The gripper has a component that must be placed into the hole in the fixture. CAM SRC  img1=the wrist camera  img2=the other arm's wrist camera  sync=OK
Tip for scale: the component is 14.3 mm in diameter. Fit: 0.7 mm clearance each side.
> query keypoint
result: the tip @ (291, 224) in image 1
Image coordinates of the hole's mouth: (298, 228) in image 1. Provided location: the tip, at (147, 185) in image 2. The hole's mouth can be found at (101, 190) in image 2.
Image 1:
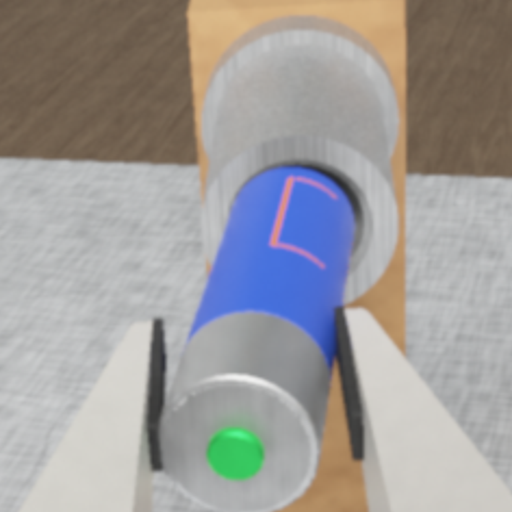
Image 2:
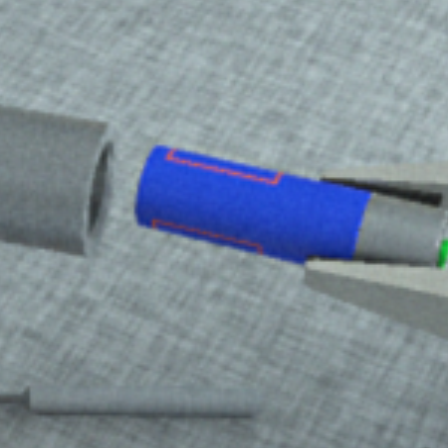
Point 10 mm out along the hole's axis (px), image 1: (298, 263)
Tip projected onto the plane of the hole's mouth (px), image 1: (292, 196)
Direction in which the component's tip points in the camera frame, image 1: [0.21, -0.47, 0.86]
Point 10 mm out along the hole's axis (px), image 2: (157, 201)
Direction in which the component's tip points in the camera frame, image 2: [-0.94, -0.24, 0.26]

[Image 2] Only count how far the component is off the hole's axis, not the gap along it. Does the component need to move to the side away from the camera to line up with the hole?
Yes

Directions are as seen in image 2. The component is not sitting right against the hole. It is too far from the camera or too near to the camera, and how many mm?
Too near to the camera, by 3.5 mm.
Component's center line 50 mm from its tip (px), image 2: (439, 253)

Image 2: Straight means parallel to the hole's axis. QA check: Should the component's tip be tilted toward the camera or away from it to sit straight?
The tip should be tilted 4.3° toward the camera.

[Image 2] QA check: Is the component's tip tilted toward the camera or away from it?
The tip is tilted 4.3° away from the camera.
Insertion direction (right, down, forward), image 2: [-0.96, -0.19, 0.19]
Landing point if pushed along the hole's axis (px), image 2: (99, 176)

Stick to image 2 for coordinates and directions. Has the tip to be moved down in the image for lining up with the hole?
Yes
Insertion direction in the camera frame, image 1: [0.12, -0.49, 0.87]
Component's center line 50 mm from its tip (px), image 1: (236, 450)

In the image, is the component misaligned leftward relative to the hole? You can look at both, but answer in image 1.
Yes

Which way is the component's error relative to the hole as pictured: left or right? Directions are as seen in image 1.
Left
